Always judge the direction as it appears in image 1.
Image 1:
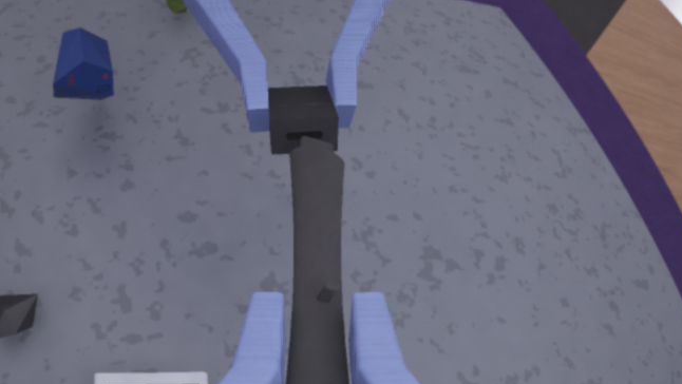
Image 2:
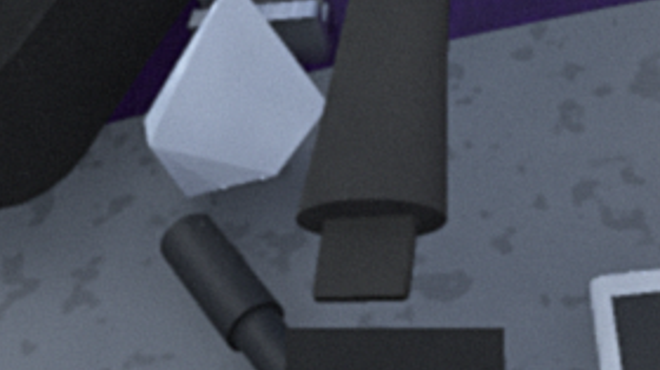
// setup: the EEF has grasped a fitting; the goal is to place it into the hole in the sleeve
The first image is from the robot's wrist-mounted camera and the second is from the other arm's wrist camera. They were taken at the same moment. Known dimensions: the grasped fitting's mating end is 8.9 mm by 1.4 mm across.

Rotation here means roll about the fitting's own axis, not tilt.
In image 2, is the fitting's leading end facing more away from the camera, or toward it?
Toward
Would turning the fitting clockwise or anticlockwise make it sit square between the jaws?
Anticlockwise
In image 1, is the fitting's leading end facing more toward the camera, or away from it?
Away
